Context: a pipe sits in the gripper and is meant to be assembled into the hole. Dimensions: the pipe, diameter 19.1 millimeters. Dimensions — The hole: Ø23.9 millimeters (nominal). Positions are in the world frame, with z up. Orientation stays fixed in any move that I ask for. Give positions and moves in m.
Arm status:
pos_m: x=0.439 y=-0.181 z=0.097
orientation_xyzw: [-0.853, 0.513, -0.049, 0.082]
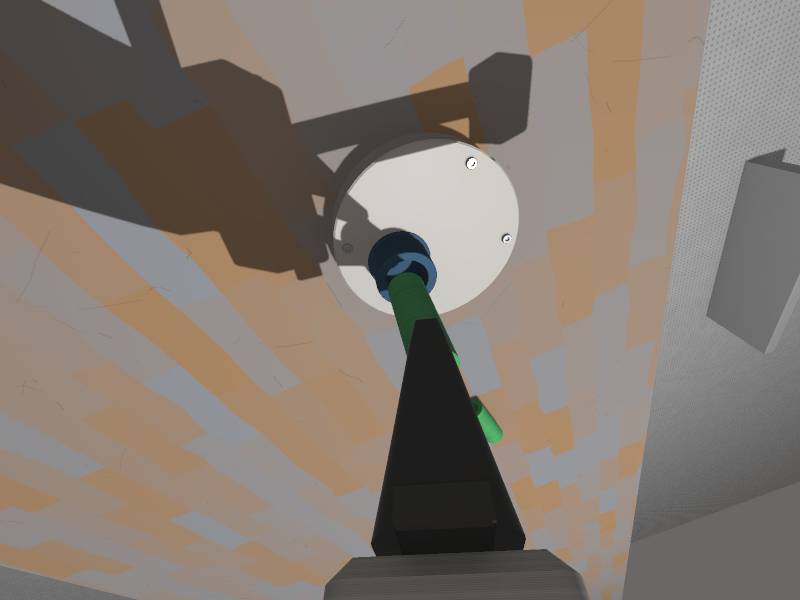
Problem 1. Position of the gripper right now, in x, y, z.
x=0.439 y=-0.181 z=0.097

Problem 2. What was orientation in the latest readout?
[-0.853, 0.513, -0.049, 0.082]

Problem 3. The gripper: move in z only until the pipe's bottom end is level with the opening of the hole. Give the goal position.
x=0.439 y=-0.181 z=0.089
